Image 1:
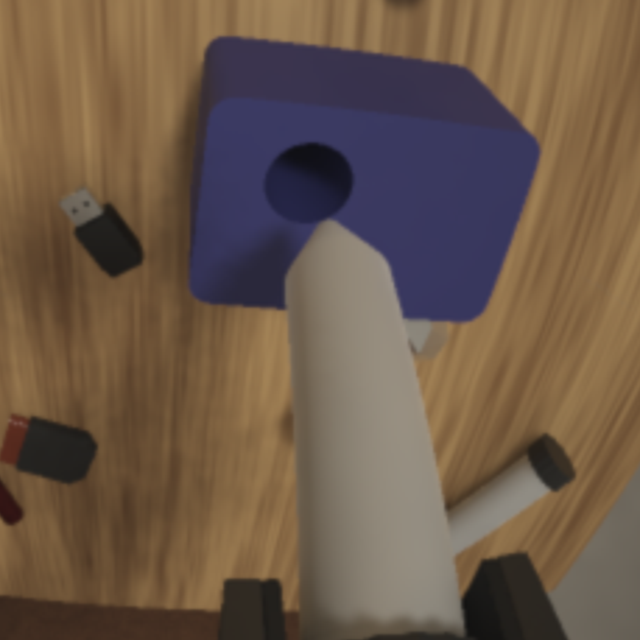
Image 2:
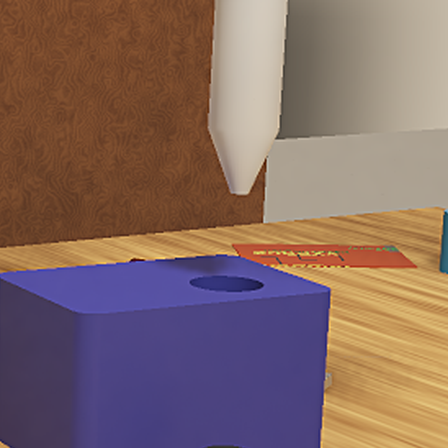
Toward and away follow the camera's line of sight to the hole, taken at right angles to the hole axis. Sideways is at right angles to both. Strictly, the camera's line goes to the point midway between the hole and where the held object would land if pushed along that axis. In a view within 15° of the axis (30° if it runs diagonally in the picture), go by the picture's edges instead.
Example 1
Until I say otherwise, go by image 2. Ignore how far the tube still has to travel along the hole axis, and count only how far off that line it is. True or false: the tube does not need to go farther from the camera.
False
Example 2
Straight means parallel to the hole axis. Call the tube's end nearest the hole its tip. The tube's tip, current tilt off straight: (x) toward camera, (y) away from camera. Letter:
x
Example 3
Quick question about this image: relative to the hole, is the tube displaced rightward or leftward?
It's displaced rightward.
